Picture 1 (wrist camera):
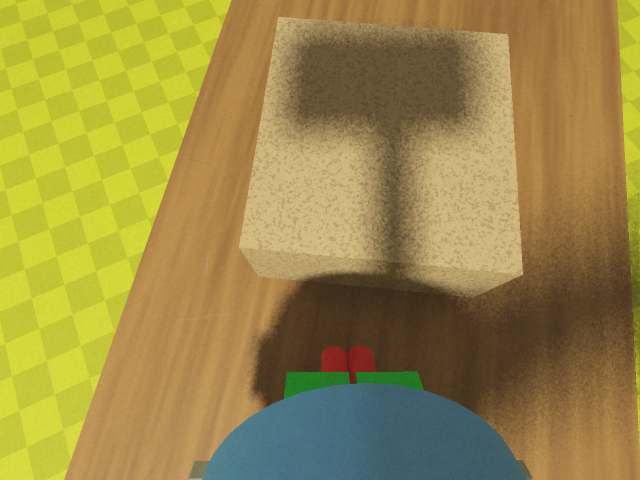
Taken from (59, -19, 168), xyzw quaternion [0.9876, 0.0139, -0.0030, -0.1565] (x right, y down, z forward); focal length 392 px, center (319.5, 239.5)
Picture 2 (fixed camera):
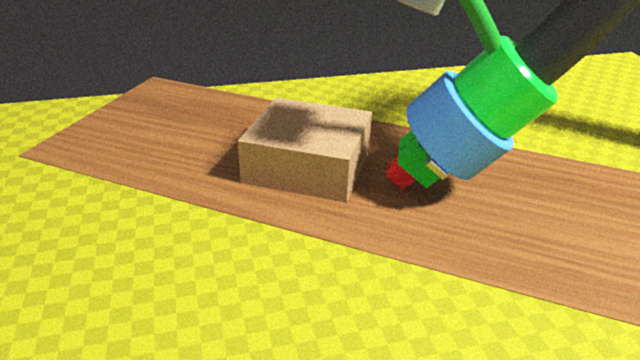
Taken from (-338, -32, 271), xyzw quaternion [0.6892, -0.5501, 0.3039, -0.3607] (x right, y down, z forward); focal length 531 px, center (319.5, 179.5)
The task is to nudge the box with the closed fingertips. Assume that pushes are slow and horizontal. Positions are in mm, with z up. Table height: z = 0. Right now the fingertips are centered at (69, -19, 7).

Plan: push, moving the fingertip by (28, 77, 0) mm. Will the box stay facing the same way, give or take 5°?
No
